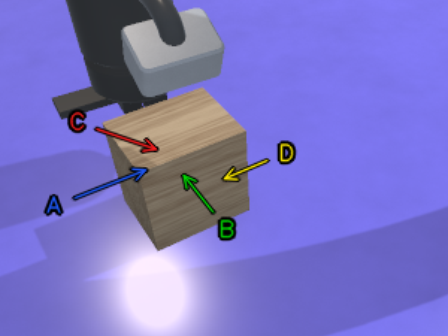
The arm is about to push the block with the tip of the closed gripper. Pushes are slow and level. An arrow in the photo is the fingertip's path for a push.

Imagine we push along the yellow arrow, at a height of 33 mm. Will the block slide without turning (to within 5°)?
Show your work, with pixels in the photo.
The push goes from (267, 160) to (224, 178).
In the photo, it goes mostly left.
The center of mass is at (180, 168). Projected to the push's height, it's at (181, 173).
The push's line passes below the center of mass.
Pushing left, below the center of mass, turns it clockwise.
Answer: No.
